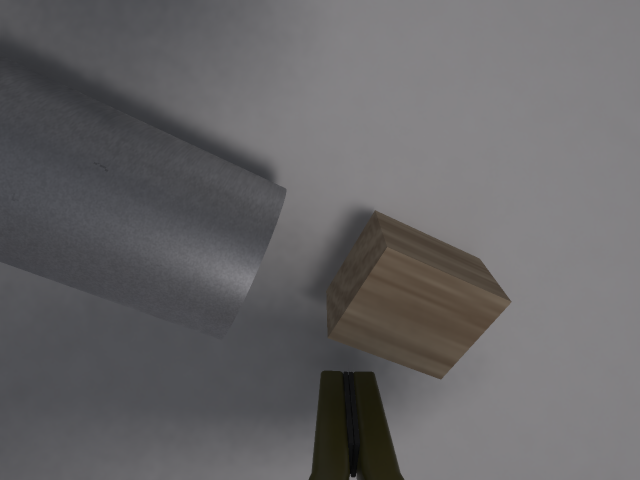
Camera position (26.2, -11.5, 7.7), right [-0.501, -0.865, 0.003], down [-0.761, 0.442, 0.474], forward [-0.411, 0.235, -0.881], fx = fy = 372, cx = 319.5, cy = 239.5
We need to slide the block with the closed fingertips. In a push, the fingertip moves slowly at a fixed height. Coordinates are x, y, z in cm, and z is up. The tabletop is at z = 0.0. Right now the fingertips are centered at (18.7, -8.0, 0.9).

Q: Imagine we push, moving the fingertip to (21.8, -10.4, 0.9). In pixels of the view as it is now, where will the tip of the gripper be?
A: (378, 264)

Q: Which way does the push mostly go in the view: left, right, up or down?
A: up

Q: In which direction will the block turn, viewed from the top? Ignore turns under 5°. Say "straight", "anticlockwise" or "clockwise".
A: clockwise
